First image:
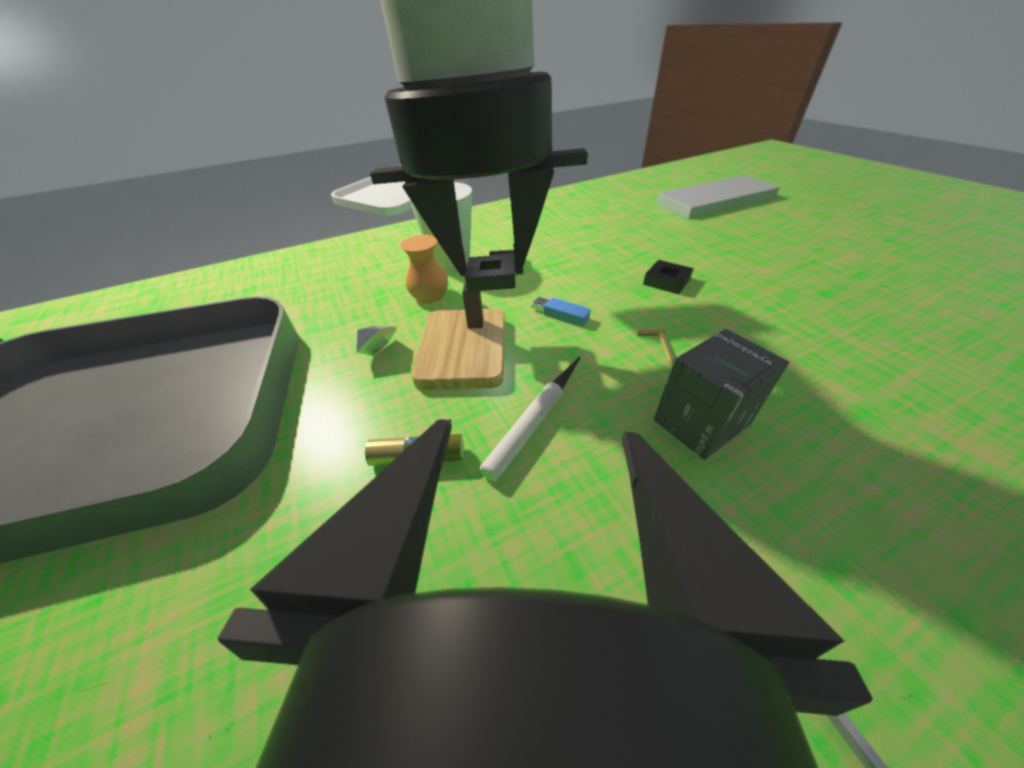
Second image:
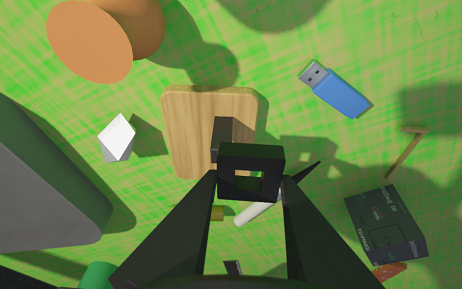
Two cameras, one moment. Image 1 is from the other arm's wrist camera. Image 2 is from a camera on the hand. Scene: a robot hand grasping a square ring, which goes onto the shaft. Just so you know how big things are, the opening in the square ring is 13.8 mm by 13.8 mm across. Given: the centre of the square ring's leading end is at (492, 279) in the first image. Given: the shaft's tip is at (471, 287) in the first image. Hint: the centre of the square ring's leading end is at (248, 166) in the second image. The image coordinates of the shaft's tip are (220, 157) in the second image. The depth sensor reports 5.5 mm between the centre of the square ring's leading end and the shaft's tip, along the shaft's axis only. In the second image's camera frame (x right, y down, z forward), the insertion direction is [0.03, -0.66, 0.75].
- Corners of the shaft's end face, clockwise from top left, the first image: (464, 283), (478, 283), (477, 290), (463, 291)
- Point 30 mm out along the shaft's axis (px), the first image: (465, 244)
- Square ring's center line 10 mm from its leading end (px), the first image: (490, 264)
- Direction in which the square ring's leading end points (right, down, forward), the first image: [0.09, 0.75, 0.66]
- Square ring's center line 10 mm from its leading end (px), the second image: (248, 180)
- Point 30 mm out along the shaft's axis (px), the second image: (216, 205)
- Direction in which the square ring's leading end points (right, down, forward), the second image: [0.07, -0.62, 0.78]
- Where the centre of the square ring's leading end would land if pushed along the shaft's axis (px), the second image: (248, 159)
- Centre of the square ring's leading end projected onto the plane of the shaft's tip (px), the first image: (492, 286)

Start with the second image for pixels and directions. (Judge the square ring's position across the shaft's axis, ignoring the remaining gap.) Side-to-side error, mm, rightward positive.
15 mm

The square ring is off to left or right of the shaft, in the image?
Right

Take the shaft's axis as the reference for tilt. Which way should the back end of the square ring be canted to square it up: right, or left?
It should be canted right.

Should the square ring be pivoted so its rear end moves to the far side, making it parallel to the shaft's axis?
Yes

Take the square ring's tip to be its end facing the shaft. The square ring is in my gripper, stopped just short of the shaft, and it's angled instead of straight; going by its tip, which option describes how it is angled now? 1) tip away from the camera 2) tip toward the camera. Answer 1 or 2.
1

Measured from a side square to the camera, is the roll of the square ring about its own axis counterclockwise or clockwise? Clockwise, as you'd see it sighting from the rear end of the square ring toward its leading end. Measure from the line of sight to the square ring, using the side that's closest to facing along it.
Clockwise

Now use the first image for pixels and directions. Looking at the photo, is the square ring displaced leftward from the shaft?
No

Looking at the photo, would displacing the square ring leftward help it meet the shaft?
Yes

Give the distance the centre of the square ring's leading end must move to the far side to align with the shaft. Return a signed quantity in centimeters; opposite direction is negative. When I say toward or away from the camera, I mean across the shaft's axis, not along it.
+0.2
